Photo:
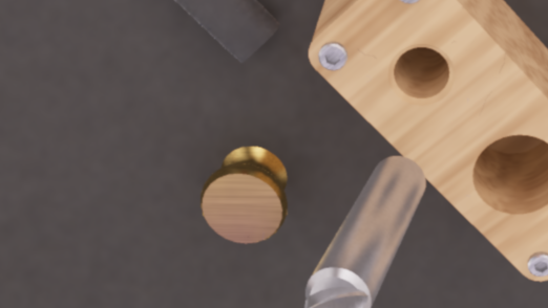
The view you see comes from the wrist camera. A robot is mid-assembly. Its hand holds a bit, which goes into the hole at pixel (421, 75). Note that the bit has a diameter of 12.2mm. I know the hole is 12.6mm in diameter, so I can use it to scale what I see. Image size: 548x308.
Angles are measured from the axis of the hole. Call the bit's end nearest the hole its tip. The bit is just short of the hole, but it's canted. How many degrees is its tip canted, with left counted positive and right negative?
-9°
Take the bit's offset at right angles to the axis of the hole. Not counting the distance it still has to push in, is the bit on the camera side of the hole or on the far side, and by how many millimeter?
On the far side, 21 mm.
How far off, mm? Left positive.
3 mm
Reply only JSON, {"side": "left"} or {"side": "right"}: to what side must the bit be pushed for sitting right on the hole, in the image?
{"side": "right"}
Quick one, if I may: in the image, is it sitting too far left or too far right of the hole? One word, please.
left
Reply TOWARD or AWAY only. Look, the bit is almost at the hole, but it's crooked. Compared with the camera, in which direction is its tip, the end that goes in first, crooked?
AWAY
